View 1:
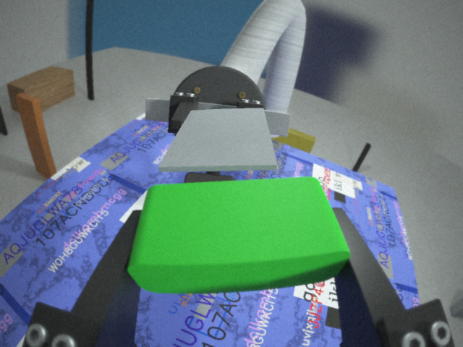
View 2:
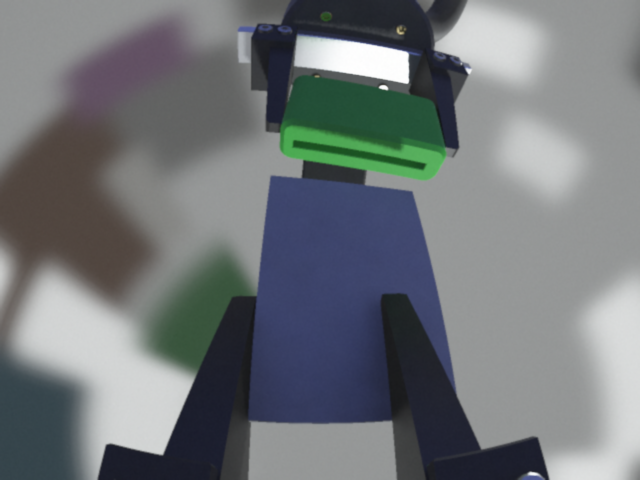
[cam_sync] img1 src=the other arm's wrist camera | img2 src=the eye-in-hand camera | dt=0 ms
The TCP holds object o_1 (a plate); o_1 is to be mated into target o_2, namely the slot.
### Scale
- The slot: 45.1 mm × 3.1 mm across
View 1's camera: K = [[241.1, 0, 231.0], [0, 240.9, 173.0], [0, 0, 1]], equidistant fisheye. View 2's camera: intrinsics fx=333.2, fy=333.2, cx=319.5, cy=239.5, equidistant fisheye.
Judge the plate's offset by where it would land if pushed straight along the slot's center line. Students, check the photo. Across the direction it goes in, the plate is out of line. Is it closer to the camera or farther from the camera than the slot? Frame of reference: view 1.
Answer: Closer
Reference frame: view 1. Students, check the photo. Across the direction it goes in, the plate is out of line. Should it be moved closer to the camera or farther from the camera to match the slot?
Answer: Farther
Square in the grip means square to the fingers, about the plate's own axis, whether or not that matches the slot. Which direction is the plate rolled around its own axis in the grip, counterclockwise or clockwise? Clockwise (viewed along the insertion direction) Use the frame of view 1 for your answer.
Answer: Clockwise
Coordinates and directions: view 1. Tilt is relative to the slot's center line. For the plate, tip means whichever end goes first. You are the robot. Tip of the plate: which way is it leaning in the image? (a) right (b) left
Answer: b
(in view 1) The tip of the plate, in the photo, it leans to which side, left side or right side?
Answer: left
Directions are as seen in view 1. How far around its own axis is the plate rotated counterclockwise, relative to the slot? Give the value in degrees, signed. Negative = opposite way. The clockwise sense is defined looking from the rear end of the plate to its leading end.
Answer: -1.3
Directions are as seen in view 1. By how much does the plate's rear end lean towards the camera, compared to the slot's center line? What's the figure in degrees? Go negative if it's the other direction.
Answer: -6.8
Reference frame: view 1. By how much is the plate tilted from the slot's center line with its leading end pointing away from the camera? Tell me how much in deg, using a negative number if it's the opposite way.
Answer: -6.8
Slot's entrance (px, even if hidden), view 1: (231,196)
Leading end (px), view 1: (216,168)
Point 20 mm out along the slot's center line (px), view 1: (229,159)
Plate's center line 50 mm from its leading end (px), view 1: (225,120)
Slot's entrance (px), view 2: (360,154)
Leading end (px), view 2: (343,185)
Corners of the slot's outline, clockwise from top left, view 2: (293,140), (426,164), (423,170), (292,147)
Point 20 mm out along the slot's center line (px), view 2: (359,202)
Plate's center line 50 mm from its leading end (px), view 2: (356,346)
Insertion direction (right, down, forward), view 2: [0.09, -0.85, 0.52]
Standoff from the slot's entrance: 13.6 mm
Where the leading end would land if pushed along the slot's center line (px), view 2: (345,154)
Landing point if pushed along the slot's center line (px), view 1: (216,195)
